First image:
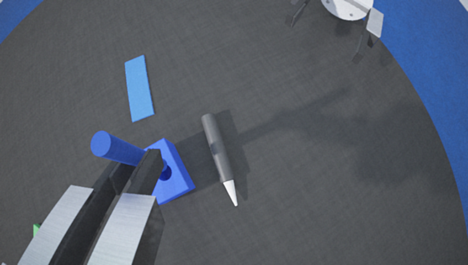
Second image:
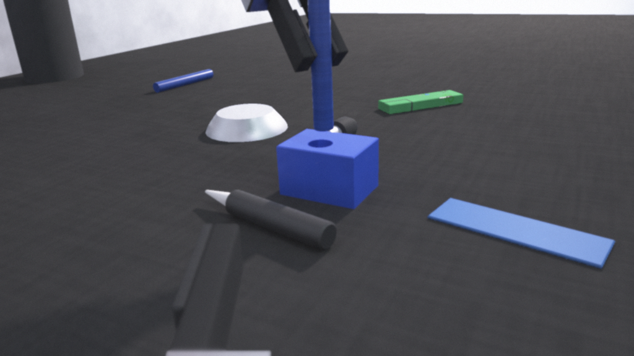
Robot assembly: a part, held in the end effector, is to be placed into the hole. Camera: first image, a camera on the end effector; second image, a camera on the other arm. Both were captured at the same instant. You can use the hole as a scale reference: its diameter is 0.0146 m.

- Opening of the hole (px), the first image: x=163, y=172
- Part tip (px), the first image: x=160, y=164
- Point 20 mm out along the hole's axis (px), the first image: x=155, y=171
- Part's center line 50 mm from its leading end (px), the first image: x=133, y=155
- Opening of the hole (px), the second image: x=320, y=143
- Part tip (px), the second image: x=323, y=128
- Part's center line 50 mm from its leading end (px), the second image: x=320, y=36
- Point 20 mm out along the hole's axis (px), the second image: x=318, y=109
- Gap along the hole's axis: 10.6 mm
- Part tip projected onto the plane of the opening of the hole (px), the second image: x=324, y=146
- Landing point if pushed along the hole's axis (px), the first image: x=165, y=166
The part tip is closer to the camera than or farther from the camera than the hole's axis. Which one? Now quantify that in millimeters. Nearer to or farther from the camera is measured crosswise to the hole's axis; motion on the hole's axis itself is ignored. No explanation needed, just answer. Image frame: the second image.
Closer, 5.1 mm
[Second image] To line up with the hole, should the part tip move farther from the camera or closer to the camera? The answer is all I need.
Farther
